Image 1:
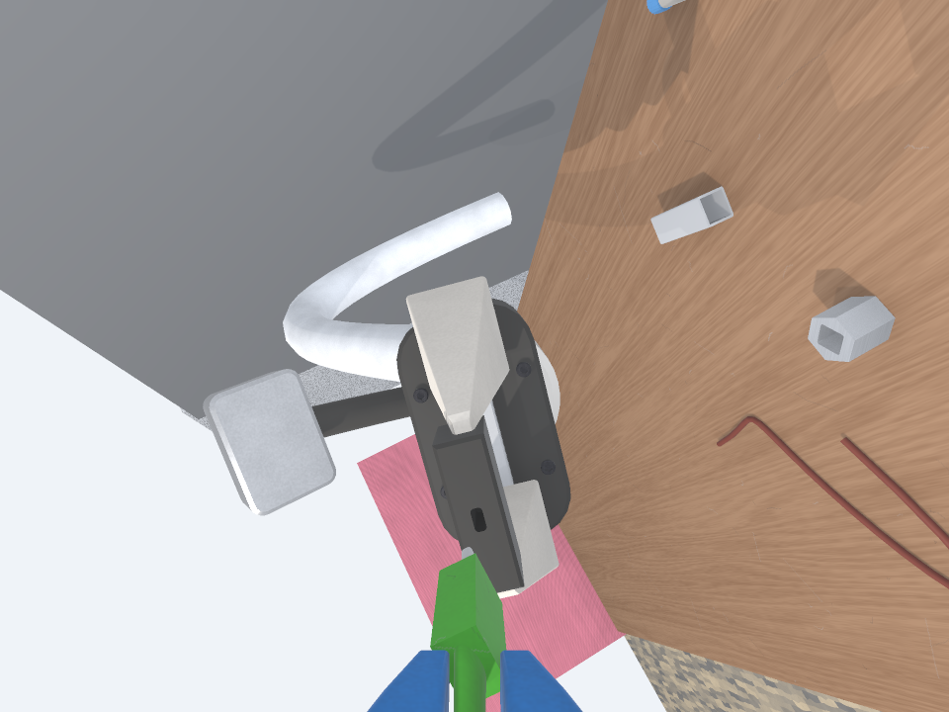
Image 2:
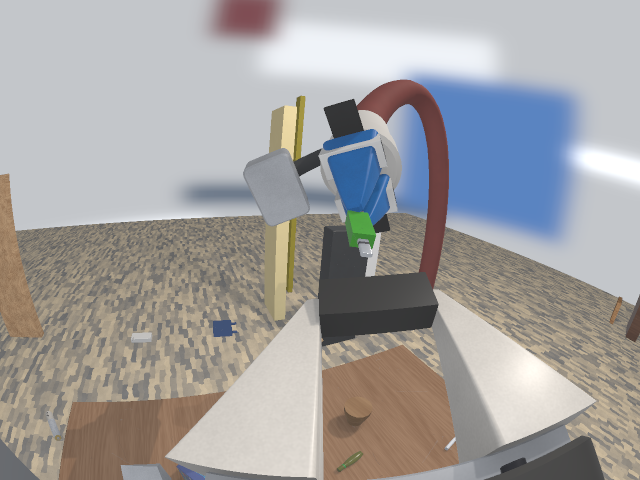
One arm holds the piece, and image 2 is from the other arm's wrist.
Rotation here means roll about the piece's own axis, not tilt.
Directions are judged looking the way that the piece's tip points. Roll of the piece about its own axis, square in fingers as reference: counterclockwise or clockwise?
Counterclockwise
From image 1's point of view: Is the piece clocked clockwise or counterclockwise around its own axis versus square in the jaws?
Counterclockwise
